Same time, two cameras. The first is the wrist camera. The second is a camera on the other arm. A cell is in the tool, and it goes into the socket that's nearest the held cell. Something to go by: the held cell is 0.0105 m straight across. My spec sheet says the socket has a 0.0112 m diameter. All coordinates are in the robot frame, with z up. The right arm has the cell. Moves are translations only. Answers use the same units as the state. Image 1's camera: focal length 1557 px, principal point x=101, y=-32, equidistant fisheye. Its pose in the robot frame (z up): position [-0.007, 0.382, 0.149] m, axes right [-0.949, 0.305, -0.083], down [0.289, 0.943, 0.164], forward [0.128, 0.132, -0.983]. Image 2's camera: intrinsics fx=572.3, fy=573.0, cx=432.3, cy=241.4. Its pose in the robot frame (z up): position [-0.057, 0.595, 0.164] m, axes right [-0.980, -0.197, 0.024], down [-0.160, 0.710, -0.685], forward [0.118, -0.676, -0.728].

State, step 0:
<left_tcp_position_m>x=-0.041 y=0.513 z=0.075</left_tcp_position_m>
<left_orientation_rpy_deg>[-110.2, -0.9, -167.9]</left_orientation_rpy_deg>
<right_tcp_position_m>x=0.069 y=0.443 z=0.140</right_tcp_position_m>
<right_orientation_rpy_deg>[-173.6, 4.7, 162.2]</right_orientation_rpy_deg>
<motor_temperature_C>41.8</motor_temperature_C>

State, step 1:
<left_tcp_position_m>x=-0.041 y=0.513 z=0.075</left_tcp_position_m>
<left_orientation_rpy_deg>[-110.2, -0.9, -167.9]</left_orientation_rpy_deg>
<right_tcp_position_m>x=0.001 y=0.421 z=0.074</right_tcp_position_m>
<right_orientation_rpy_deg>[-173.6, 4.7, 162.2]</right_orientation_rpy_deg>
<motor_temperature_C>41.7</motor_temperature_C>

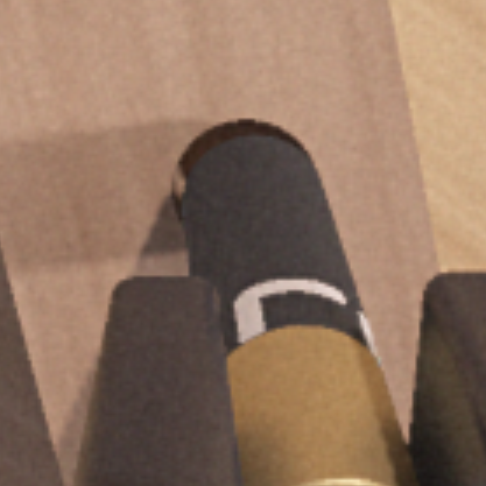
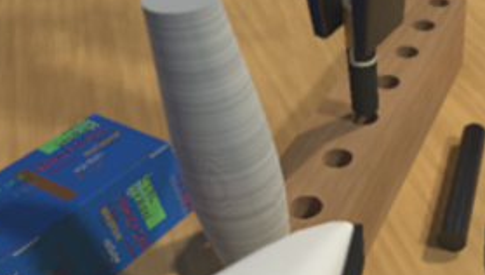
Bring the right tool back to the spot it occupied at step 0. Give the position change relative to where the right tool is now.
x=0.068 y=0.022 z=0.066
